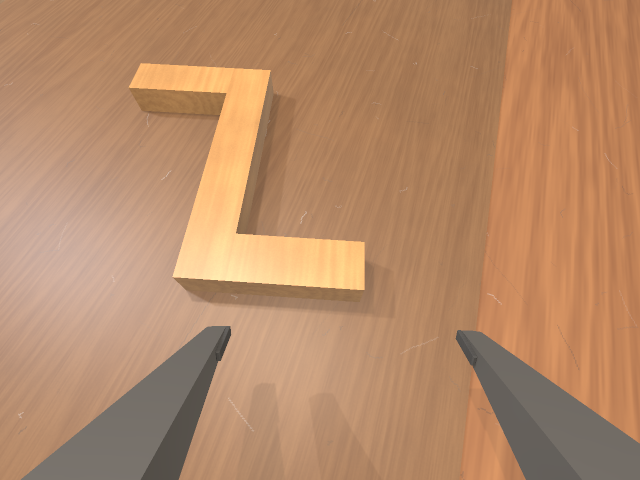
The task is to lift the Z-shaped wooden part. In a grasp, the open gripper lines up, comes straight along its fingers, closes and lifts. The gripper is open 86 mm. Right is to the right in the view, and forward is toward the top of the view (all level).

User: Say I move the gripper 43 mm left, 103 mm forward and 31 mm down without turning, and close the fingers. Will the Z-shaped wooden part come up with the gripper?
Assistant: Yes

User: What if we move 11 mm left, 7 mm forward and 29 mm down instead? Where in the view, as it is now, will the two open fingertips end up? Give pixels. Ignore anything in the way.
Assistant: [222, 327] and [406, 331]

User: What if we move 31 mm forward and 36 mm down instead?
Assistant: [254, 285] and [419, 288]
